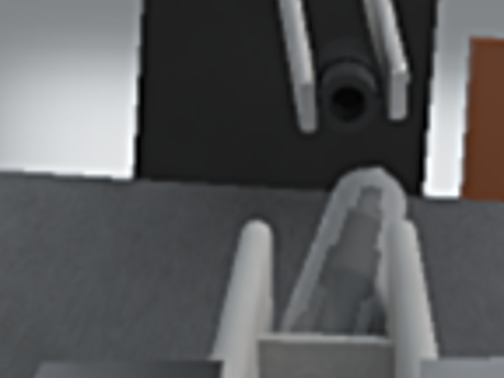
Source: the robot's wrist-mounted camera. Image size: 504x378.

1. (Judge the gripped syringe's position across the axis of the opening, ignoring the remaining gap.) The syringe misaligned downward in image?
Yes
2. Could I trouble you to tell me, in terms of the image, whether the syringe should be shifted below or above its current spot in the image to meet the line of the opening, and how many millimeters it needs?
Above, 5.2 mm
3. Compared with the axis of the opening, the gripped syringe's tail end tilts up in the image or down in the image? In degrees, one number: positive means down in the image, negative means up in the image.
0
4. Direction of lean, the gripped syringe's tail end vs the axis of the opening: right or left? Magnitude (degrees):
5 degrees left
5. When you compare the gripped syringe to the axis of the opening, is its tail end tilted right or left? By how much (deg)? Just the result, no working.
5 degrees left
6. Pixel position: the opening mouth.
(347, 103)
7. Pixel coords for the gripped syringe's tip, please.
(375, 178)
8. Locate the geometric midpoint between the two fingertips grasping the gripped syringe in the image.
(329, 290)
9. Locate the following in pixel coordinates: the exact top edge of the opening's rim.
(347, 85)
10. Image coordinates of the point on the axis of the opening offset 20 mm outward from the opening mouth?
(348, 128)
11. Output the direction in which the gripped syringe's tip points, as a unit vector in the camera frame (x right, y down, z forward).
[0.11, -0.11, 0.99]
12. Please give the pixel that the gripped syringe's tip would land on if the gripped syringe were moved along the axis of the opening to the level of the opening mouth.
(371, 133)
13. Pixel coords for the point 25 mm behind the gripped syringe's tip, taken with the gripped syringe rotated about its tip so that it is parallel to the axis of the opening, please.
(380, 227)
